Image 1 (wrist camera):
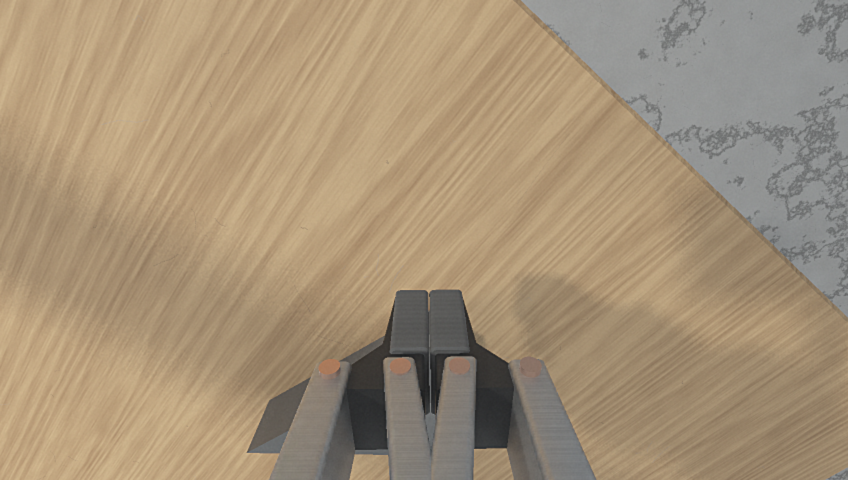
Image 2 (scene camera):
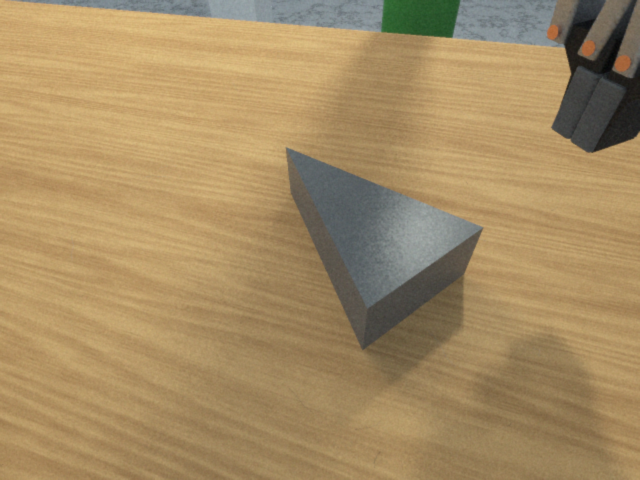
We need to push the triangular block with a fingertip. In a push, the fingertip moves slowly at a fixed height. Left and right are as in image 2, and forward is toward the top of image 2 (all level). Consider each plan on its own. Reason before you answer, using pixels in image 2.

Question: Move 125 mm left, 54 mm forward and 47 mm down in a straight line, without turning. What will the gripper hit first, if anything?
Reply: Path of the gripper's tip: (592, 132) to (281, 159)
Height above the table: 64 mm to 17 mm
After 100 mm, a finger hits the triangular block at (337, 168).
Answer: The triangular block

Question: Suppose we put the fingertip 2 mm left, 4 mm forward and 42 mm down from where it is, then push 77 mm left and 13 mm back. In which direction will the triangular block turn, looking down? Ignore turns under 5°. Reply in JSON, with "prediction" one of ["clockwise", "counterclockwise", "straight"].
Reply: Center of mass: (368, 241)
Path: (538, 207) to (375, 231)
The line of the push goes through the center of mass.
The fingertip meets that side 44° from head-on, so it slides along it, and the force ends up left of the center of mass.
That turns it clockwise.
Answer: {"prediction": "clockwise"}
